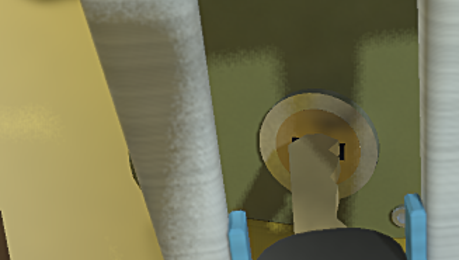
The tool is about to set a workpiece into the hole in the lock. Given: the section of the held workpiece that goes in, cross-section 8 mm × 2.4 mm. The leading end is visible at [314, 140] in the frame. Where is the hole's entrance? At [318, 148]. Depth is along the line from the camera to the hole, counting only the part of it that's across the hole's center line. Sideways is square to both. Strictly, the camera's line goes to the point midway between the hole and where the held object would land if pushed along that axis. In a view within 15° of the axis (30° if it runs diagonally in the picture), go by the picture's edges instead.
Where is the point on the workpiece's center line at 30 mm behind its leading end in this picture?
[328, 248]
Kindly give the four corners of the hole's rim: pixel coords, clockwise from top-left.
[291, 136], [345, 143], [344, 160], [291, 153]
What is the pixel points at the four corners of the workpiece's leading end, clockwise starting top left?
[305, 134], [321, 133], [322, 146], [307, 148]
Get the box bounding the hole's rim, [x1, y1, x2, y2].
[291, 136, 345, 160]
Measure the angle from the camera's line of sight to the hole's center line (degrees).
30°
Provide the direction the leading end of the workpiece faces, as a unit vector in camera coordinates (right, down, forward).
[-0.18, -0.47, 0.86]
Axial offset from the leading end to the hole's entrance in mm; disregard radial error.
3.0 mm
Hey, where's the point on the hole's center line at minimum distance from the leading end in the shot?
[313, 157]
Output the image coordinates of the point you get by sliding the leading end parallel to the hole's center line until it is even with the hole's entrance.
[318, 132]
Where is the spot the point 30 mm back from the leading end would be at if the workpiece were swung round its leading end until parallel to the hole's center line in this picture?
[257, 247]
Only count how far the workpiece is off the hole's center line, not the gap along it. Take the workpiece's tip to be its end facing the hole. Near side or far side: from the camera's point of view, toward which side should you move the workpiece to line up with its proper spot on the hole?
Far side
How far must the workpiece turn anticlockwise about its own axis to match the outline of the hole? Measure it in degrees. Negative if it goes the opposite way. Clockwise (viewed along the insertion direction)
-5
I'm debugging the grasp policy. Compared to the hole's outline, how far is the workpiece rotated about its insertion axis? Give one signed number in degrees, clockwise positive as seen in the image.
-5°
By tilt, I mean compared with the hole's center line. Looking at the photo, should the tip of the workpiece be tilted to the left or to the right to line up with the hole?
To the right.
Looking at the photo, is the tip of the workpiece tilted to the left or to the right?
To the left.
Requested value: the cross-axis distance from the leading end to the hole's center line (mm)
2.9 mm
